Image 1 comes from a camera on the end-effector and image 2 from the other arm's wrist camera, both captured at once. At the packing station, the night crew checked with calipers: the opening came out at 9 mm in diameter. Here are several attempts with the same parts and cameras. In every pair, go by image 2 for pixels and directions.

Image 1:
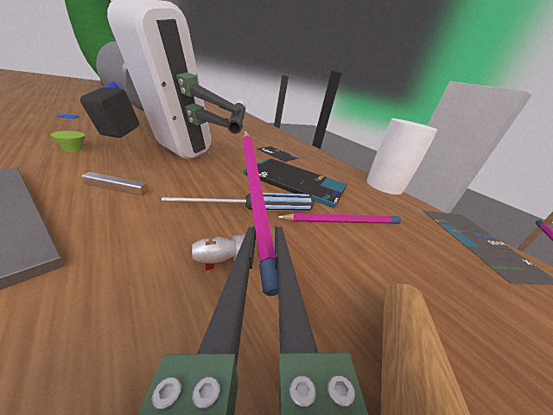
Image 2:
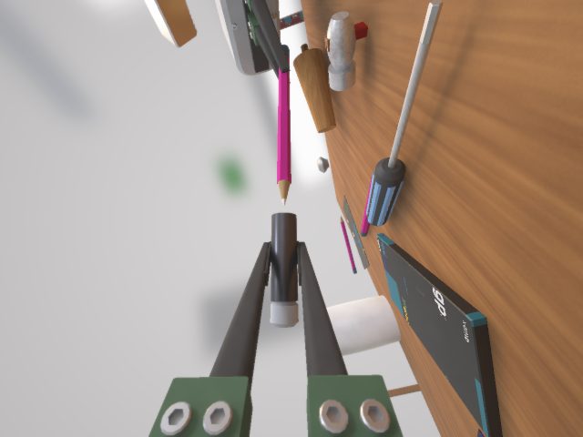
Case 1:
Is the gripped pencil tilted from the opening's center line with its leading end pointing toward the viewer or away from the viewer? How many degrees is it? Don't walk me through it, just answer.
toward, 10 degrees

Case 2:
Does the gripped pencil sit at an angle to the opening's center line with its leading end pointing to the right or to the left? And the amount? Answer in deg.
0 degrees

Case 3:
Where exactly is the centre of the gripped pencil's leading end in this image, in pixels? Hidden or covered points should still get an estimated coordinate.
[284, 205]

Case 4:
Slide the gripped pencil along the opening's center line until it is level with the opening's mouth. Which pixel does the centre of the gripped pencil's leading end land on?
[284, 221]

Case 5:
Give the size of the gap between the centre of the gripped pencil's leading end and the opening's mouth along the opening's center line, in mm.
8.9 mm

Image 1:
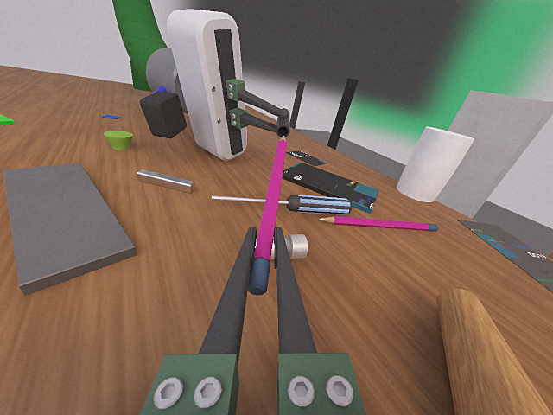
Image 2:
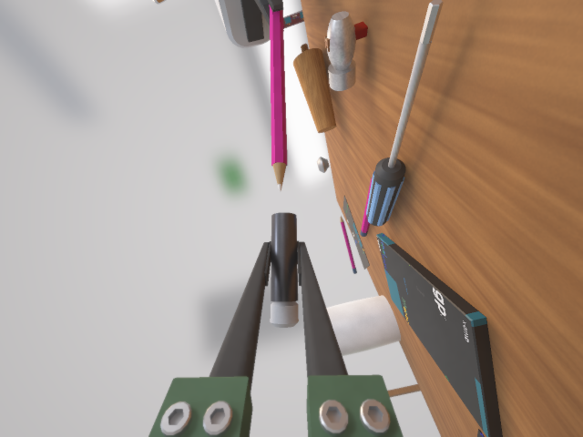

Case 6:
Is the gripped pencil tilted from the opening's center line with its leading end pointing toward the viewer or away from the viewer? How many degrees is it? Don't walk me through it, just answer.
away, 3 degrees

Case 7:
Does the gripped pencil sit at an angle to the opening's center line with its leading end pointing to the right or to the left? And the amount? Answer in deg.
right, 1 degree

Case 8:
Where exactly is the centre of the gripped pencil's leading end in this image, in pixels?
[280, 191]

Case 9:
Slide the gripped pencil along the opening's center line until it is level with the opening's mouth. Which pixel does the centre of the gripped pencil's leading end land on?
[280, 216]

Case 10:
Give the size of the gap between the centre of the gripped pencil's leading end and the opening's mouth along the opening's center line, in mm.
13.3 mm
